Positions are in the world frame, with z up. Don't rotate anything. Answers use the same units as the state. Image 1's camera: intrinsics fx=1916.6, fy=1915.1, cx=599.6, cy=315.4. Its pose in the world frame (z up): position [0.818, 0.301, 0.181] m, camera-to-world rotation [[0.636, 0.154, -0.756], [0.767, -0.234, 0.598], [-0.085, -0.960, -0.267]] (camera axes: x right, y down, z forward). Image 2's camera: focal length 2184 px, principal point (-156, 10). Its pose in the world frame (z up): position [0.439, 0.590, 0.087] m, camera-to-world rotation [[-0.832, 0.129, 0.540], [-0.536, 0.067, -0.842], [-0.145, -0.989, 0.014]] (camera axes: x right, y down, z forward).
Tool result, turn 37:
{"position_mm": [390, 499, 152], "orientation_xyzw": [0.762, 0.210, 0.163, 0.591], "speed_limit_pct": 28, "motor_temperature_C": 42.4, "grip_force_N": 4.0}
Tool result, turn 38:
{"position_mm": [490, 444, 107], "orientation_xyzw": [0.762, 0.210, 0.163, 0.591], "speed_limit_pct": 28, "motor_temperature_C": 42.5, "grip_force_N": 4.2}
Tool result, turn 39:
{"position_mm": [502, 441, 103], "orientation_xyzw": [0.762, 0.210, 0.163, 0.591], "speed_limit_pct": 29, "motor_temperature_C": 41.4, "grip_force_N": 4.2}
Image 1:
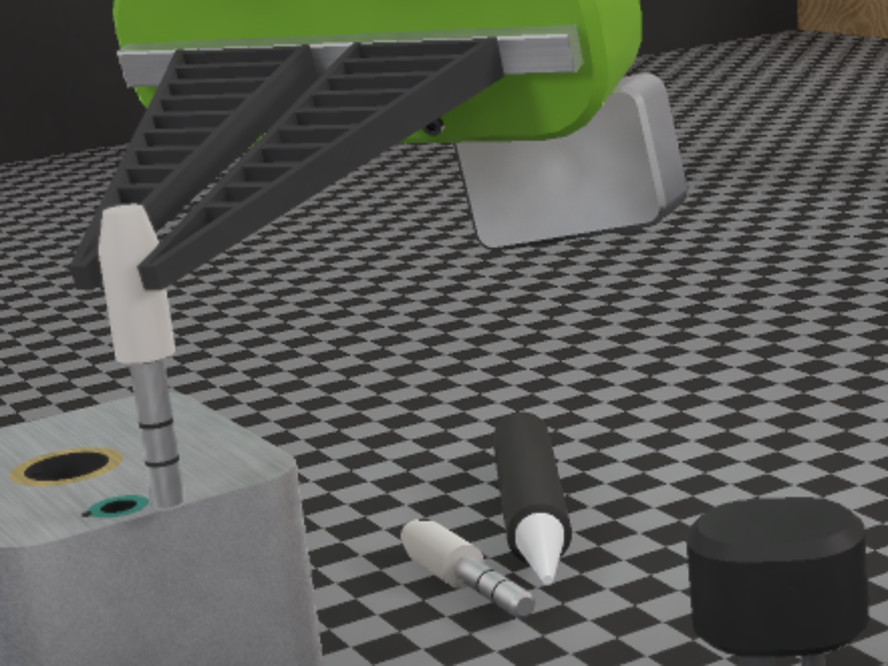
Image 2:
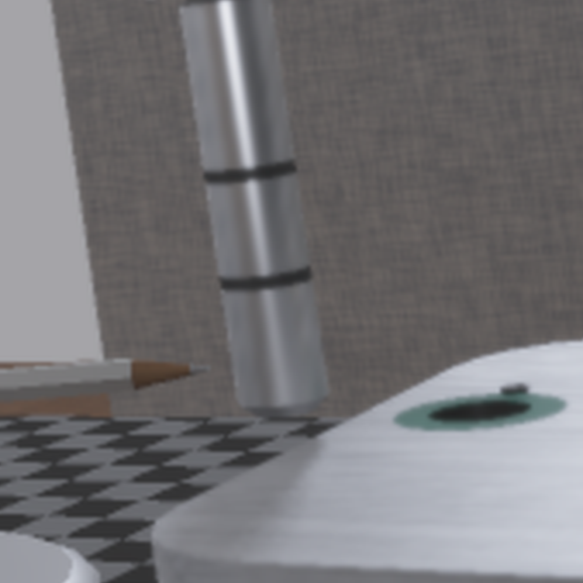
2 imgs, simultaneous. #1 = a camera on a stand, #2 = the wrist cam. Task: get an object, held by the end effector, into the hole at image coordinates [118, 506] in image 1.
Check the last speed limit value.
29%

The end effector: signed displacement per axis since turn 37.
[112, -58, -49]

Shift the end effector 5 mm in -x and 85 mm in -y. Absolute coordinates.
[497, 356, 103]

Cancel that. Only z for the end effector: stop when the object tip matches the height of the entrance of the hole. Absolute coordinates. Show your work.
Now at [502, 441, 103]
Move by [0, 0, -2]
x: 502 + 0 = 502
y: 441 + 0 = 441
z: 103 - 2 = 101
=> [502, 441, 101]
